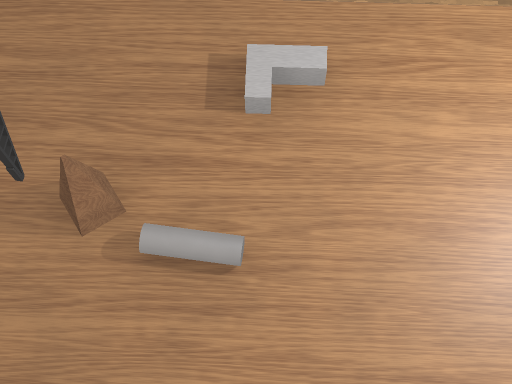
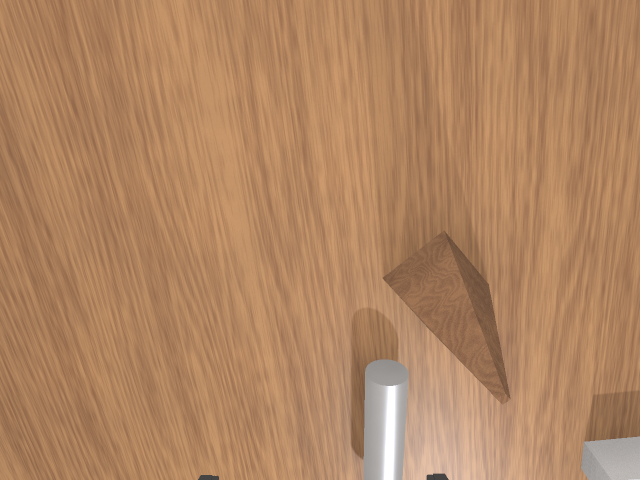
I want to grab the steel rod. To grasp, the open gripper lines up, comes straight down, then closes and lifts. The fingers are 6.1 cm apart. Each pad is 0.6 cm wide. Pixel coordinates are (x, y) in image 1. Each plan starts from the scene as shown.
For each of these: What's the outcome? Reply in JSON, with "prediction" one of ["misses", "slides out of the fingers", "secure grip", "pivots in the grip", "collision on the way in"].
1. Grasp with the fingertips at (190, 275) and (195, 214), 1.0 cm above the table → {"prediction": "secure grip"}
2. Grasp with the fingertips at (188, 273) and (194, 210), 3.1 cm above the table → {"prediction": "misses"}
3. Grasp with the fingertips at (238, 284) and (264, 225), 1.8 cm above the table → {"prediction": "misses"}
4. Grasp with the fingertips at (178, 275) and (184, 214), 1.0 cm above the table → {"prediction": "secure grip"}
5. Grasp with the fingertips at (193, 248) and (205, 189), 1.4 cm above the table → {"prediction": "collision on the way in"}
